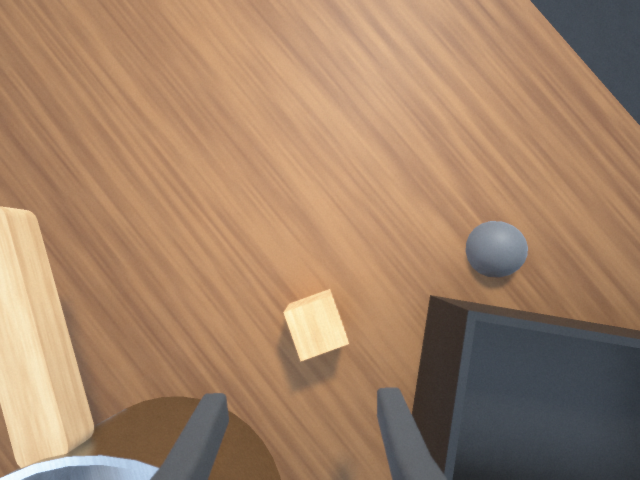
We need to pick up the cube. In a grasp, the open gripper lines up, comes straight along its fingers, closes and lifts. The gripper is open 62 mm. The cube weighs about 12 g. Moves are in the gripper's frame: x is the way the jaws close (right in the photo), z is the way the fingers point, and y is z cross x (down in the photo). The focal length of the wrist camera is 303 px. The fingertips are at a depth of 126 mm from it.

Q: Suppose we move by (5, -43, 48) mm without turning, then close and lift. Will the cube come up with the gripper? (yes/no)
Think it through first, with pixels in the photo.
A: Open fingertips: (255, 272) and (370, 268)
Their height above the table: 26 mm
Way in: clear.
Between the pads: nothing. They close 5 mm to the side of it.
Answer: no

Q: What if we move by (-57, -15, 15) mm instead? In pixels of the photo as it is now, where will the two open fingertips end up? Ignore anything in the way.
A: (108, 360) and (245, 355)

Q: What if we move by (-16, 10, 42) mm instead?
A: (222, 366) and (333, 363)

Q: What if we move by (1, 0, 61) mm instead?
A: (258, 332) and (359, 329)

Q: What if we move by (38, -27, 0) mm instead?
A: (317, 347) and (474, 341)
